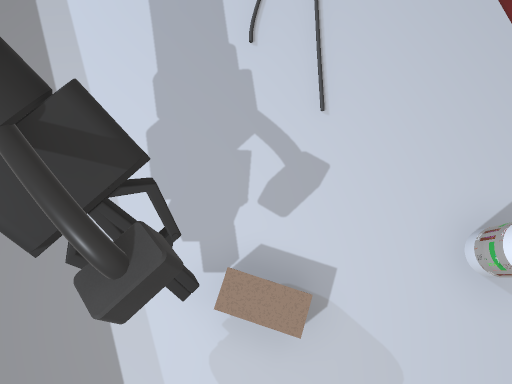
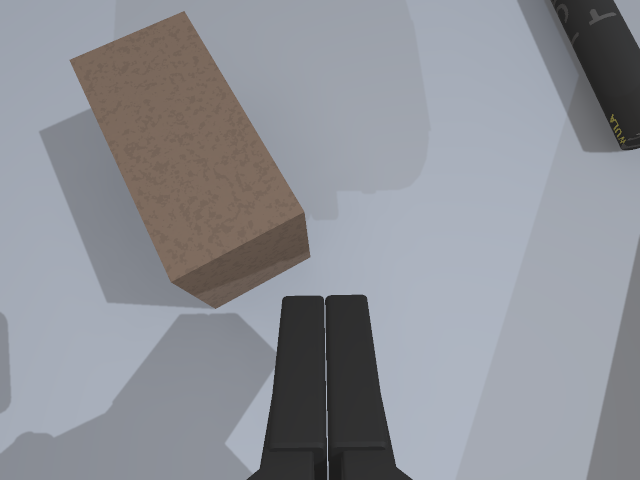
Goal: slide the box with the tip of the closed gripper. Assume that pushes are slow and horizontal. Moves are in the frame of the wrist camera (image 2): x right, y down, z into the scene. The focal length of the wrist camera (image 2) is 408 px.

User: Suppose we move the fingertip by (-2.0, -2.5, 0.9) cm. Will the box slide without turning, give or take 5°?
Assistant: Yes.

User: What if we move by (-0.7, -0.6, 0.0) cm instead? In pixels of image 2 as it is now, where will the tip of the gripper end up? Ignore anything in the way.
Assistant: (291, 302)

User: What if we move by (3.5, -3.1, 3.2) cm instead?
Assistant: (440, 201)

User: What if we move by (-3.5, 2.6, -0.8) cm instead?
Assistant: (154, 466)
